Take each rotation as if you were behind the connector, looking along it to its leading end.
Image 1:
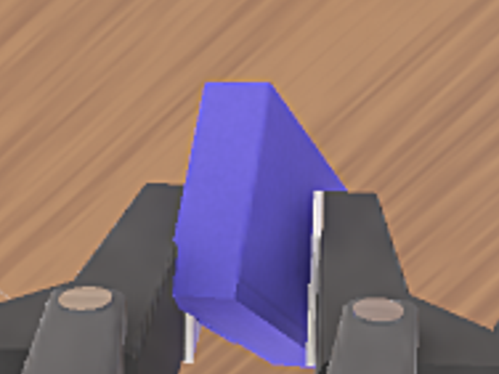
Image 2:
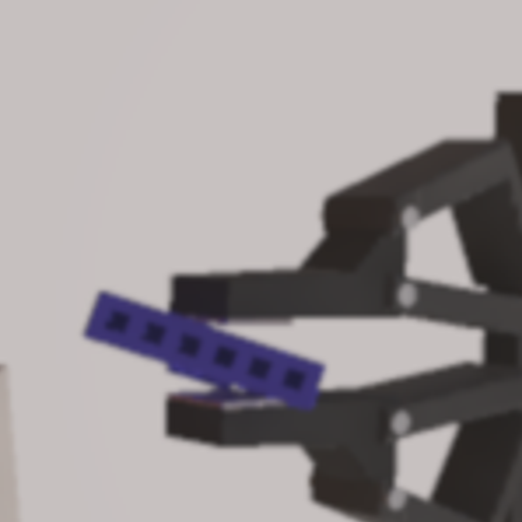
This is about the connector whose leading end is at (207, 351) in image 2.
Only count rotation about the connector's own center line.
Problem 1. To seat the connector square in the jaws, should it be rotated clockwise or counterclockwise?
Clockwise
